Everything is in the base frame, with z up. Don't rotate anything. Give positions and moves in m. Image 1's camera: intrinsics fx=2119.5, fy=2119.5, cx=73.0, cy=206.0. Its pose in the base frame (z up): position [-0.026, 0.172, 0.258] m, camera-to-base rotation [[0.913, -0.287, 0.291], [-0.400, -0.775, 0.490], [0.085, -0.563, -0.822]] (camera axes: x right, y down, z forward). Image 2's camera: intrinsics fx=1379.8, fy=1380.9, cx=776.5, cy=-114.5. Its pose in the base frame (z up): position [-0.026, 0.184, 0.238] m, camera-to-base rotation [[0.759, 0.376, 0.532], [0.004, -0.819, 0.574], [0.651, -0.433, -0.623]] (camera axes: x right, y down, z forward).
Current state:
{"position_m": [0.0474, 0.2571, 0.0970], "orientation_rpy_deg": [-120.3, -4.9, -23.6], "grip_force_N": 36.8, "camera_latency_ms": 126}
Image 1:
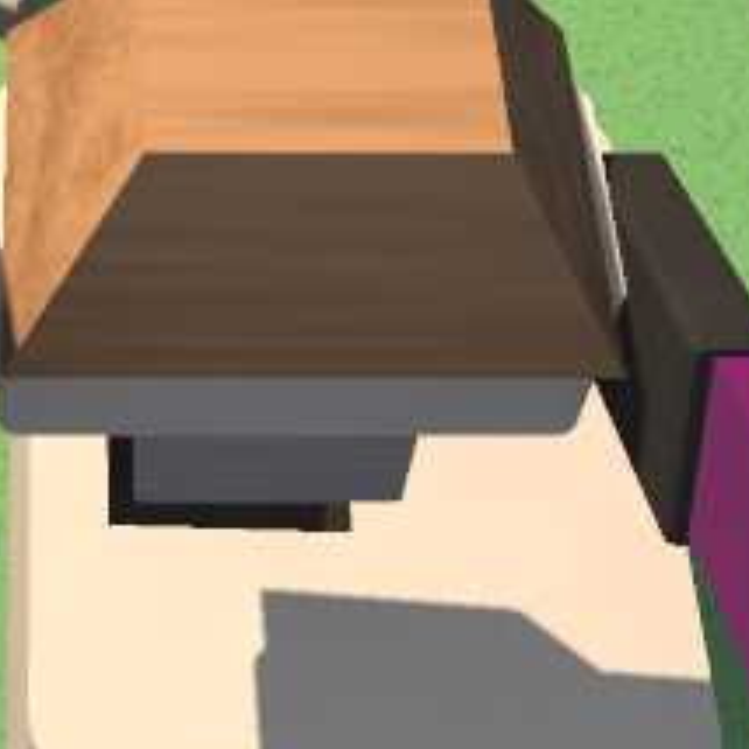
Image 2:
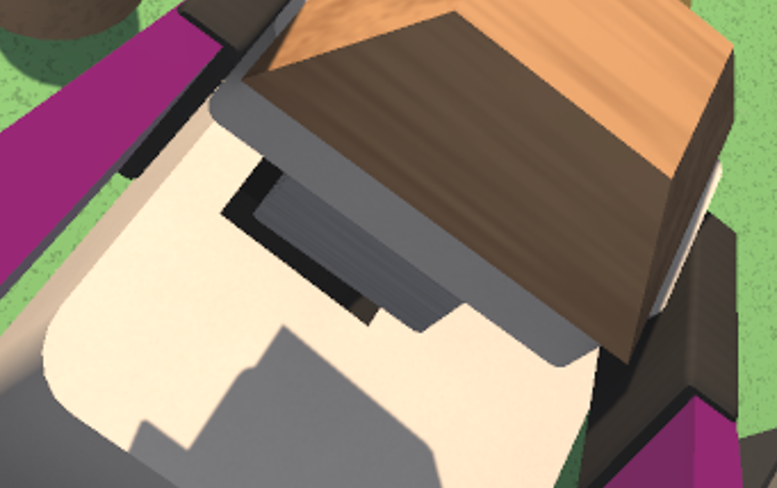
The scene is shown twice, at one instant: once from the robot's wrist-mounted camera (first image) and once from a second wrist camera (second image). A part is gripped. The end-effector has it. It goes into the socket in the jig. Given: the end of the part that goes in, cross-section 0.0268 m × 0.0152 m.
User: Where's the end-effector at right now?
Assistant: [0.0474, 0.2571, 0.0970]
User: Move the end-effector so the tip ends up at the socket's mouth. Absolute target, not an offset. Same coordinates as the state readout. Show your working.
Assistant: Now at [0.0474, 0.2571, 0.0970]
Move by [0.0040, 0.0086, -0.0238]
x: 0.0474 + 0.0040 = 0.0514
y: 0.2571 + 0.0086 = 0.2657
z: 0.0970 - 0.0238 = 0.0732
Answer: [0.0514, 0.2657, 0.0732]
